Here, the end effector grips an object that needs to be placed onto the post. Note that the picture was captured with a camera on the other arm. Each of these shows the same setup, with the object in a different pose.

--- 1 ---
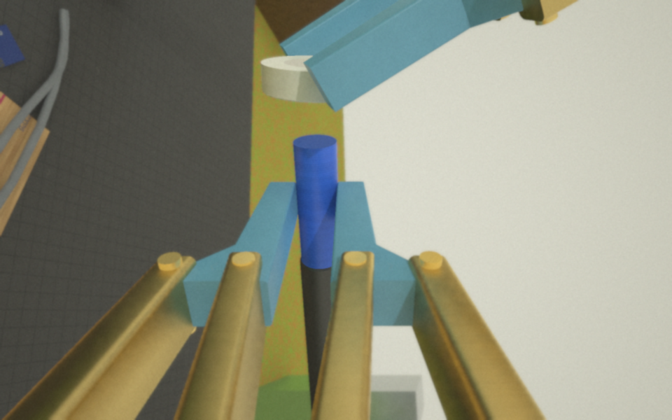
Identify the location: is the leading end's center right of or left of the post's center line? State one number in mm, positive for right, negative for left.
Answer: 0
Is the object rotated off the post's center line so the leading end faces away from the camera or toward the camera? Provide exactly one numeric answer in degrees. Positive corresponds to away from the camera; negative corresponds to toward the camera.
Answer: -1
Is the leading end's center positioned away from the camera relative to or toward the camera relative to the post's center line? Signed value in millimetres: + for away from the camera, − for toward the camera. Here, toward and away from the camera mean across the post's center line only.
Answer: -2
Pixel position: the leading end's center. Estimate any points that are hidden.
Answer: (313, 91)
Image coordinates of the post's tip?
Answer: (314, 141)
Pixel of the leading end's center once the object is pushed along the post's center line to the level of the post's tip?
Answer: (316, 143)

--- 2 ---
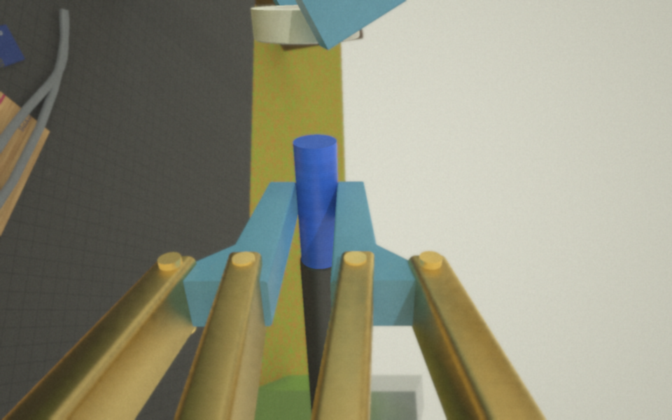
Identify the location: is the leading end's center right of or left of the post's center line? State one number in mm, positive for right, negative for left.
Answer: -1
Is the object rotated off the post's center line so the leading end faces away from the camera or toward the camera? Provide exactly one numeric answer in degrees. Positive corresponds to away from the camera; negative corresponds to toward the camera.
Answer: 0
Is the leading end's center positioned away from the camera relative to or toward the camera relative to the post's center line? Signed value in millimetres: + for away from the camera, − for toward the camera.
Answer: +2
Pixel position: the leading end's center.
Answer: (307, 37)
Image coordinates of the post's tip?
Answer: (314, 141)
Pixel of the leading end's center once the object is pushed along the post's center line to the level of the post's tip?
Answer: (312, 139)

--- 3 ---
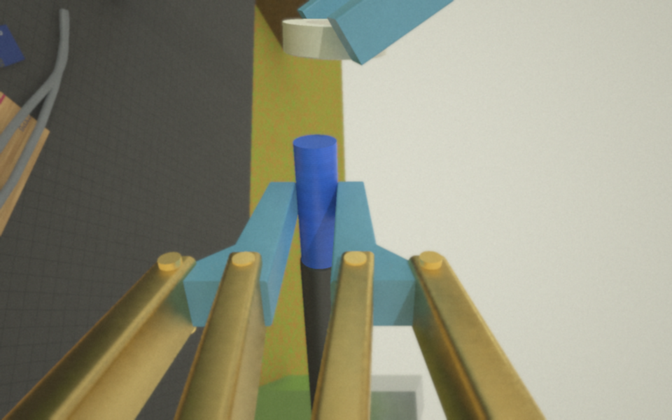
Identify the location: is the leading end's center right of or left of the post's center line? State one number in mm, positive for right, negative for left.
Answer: +7
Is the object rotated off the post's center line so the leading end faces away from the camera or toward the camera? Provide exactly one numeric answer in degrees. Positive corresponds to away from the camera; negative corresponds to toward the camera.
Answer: 0
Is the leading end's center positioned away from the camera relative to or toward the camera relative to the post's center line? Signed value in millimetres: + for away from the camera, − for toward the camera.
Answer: +2
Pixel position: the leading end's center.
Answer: (335, 52)
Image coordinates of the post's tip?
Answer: (314, 141)
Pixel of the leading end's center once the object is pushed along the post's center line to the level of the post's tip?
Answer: (337, 138)

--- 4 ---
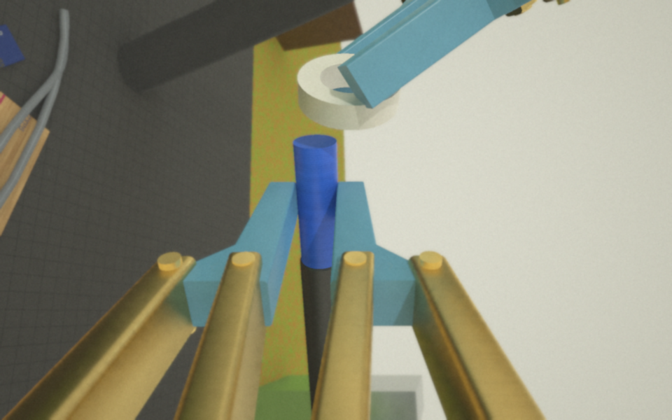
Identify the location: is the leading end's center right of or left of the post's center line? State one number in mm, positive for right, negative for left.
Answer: +10
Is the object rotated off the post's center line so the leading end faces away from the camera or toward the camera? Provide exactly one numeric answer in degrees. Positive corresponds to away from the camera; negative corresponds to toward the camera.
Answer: +18
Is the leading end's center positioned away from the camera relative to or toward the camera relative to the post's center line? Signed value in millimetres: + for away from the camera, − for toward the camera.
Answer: -1
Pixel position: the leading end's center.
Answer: (348, 101)
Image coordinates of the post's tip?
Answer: (314, 141)
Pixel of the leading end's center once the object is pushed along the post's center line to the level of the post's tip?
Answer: (348, 141)

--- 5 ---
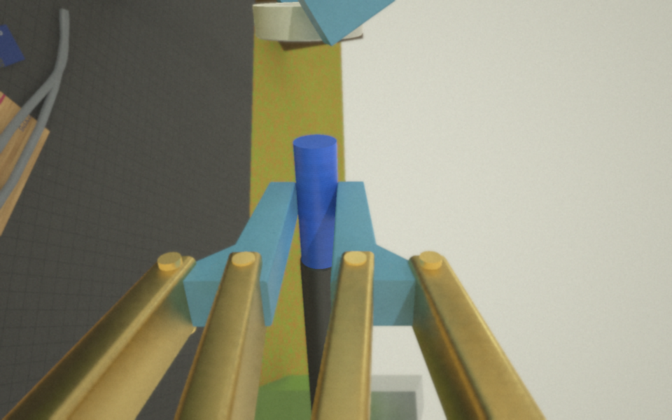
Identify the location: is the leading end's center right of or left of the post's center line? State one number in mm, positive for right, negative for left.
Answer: 0
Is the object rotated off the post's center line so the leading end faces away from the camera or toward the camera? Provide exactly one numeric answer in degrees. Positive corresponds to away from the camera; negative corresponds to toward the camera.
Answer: 0
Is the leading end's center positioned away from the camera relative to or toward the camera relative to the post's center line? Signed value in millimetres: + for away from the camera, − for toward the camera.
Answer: 0
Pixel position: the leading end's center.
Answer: (309, 35)
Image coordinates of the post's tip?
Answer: (314, 141)
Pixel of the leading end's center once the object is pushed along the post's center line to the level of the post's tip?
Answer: (314, 141)
